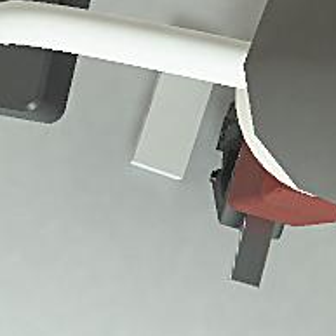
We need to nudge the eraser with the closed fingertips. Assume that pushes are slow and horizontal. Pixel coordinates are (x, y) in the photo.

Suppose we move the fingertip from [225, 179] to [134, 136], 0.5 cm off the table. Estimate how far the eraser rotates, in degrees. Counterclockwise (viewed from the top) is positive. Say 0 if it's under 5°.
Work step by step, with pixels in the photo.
In the photo, it goes mostly left.
The center of mass is at [175, 109].
The push's line passes below the center of mass.
Pushing left, below the center of mass, turns it clockwise.
Answer: -56
